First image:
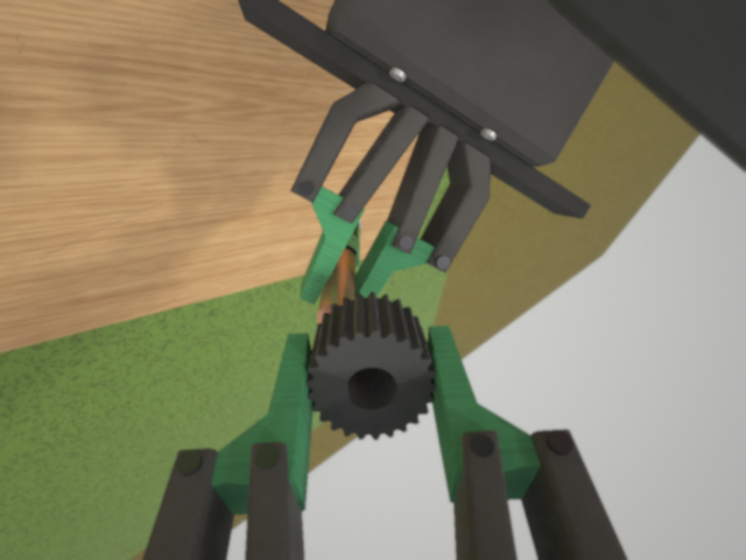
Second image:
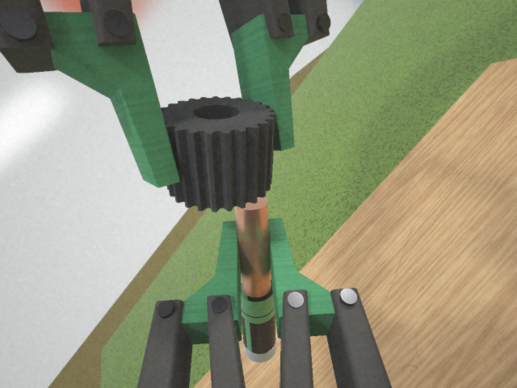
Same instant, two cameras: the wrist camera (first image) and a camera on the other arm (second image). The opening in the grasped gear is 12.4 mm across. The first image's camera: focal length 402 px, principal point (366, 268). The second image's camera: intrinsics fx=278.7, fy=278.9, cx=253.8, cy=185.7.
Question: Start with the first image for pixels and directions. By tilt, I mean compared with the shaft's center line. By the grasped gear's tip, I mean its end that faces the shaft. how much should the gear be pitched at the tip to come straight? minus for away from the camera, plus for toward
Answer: +9°

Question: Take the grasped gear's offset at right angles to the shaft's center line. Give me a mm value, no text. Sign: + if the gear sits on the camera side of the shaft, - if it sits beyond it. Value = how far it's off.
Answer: 0.7

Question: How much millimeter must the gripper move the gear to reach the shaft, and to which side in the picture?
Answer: 10.6 mm to the left
